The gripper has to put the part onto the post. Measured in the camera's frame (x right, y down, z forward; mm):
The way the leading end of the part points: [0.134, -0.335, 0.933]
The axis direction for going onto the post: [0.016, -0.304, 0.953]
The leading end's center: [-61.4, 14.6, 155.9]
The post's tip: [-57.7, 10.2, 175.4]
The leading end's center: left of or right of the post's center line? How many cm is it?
0.34 cm left
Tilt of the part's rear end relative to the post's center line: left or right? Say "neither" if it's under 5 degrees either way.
left
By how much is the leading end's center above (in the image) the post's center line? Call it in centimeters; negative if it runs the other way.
0.18
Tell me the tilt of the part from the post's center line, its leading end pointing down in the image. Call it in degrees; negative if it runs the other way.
-2
